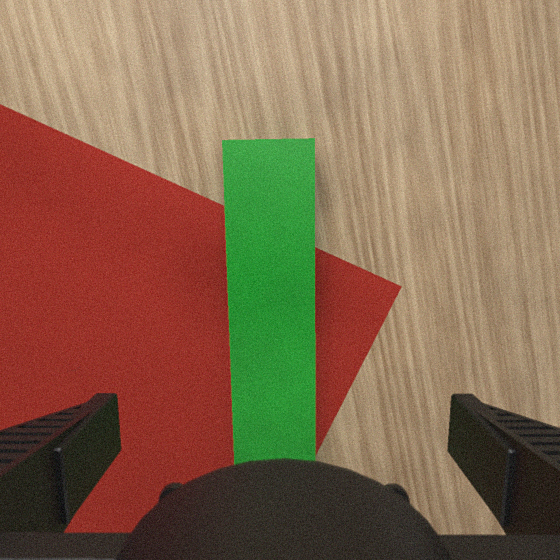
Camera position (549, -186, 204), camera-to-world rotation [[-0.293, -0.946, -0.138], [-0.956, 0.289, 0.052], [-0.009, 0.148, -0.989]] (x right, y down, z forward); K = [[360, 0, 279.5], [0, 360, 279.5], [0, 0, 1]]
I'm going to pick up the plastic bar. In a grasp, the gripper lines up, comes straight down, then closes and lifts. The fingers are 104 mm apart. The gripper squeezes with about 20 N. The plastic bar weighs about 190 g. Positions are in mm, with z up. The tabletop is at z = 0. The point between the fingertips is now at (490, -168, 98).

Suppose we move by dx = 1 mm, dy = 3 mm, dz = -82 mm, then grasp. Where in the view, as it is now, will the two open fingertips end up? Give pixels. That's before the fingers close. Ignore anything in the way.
(181, 341) and (373, 341)

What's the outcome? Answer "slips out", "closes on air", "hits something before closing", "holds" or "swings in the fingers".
holds
